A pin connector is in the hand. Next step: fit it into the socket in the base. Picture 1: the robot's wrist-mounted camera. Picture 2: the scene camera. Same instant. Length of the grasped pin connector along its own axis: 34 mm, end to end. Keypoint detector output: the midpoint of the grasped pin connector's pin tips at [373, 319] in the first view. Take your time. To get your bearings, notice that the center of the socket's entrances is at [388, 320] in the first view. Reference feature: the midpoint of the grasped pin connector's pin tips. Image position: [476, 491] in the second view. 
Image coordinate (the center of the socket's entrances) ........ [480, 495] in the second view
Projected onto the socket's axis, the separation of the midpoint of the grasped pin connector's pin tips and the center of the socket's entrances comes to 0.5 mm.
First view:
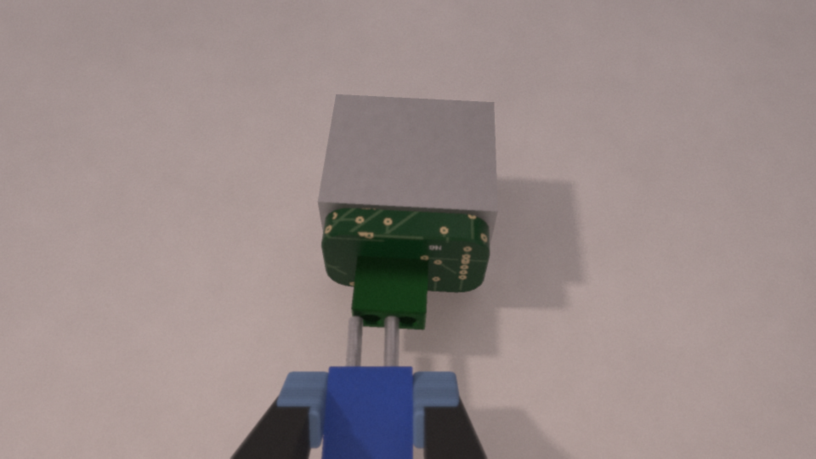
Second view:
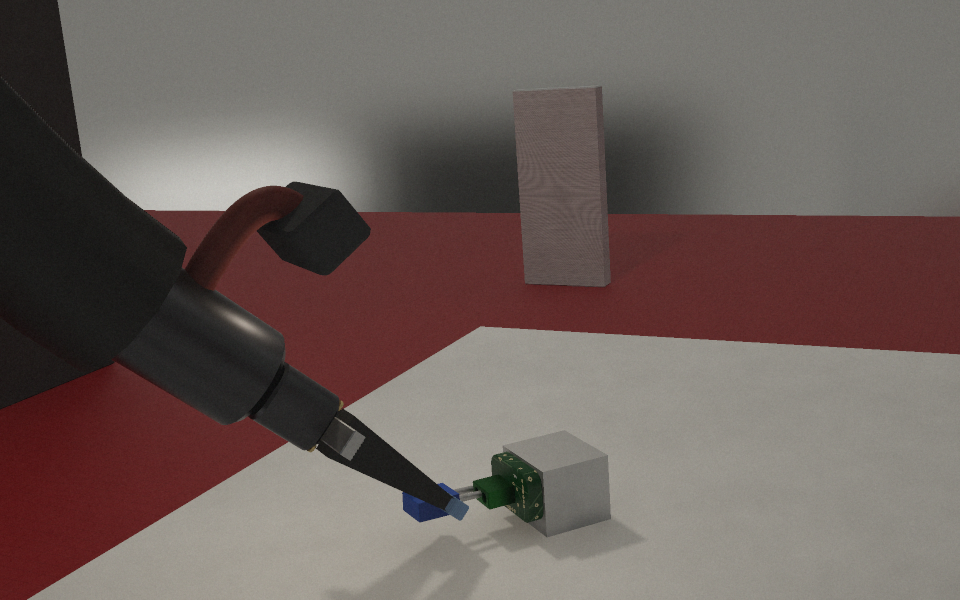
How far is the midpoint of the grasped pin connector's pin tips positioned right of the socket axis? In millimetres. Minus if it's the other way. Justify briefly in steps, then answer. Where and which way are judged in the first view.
Tip at [373, 319], socket at [388, 320]
Gap along the axis ≈ 0.5 mm
Pushed straight in, it lands at [374, 317]
Its miss has a component of 14.9 px left
Scale that way ≈ 4.5 px/mm
Offset = 14.9 / 4.5 = 3.3 mm
So: -3.3
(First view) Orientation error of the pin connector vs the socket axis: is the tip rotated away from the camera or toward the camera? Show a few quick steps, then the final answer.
Tip at [373, 319]
20 mm back along its center line: [370, 407]
If it were straight, that would be at [365, 409]
The difference has a component of 1.4 px toward the camera
At about 1.59 px/mm, that's 1.4 / 1.59 = 0.9 mm
Its back end leans asin(0.9 / 20) = 3° that way, so its tip points away from the camera
So: Away
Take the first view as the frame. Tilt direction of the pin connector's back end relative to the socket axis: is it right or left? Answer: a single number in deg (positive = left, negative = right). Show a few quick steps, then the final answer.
Tip at [373, 319]
20 mm back along its center line: [370, 407]
If it were straight, that would be at [365, 409]
The difference has a component of 5.0 px right
At about 4.94 px/mm, that's 5.0 / 4.94 = 1.0 mm
Its back end leans asin(1.0 / 20) = 3° that way, so its tip points left
So: -3
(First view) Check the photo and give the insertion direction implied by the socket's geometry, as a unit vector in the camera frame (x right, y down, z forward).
[0.05, -0.82, 0.56]
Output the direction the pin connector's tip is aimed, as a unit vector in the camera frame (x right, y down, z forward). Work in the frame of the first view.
[0.00, -0.80, 0.60]
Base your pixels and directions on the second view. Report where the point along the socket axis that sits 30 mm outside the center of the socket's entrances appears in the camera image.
[420, 510]
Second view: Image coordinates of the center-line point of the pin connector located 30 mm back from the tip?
[418, 505]
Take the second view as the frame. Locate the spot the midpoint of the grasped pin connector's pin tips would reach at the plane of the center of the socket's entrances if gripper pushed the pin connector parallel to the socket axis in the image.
[477, 490]
